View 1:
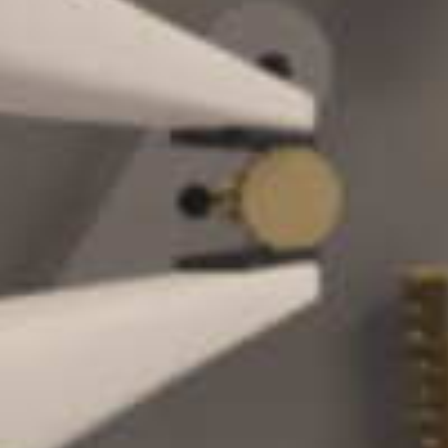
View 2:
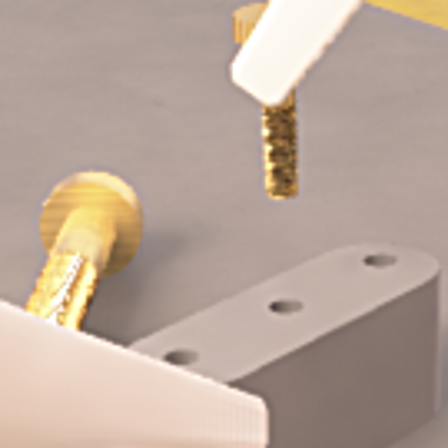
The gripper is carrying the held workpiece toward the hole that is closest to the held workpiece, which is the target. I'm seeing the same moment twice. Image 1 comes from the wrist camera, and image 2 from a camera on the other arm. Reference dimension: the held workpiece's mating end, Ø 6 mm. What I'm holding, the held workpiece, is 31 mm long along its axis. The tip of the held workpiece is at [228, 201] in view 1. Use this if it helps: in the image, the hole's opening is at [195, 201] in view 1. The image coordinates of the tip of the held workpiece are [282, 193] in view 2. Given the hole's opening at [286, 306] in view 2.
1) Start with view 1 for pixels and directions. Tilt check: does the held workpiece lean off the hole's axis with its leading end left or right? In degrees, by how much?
0°
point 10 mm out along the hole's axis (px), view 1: [210, 201]
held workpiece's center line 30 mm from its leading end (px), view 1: [288, 198]
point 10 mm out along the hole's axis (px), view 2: [284, 253]
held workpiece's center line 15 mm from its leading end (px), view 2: [279, 108]
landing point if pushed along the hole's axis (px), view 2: [286, 306]
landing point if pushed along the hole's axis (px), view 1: [195, 201]
